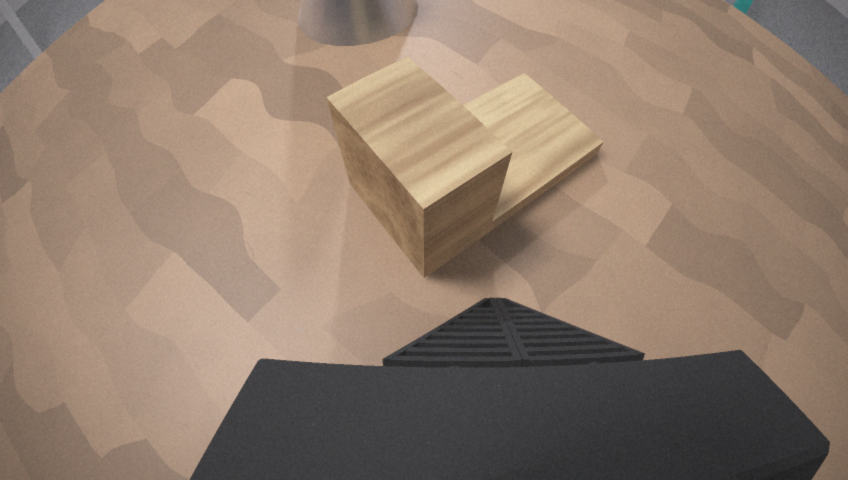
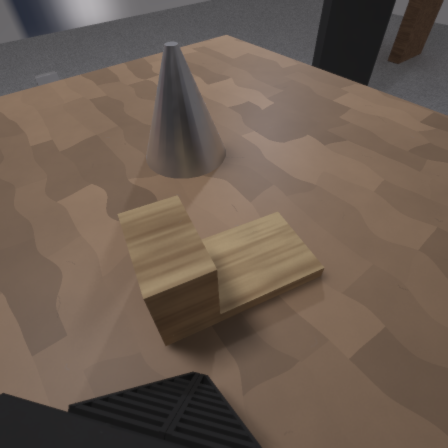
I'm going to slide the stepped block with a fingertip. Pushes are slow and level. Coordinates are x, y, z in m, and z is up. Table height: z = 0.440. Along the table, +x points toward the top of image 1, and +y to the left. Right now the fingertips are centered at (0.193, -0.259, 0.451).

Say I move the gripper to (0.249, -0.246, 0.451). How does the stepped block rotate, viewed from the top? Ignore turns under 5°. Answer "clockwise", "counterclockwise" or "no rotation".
no rotation

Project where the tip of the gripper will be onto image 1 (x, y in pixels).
(452, 181)

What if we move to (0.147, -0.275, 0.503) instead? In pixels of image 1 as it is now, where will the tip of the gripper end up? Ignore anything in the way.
(604, 442)
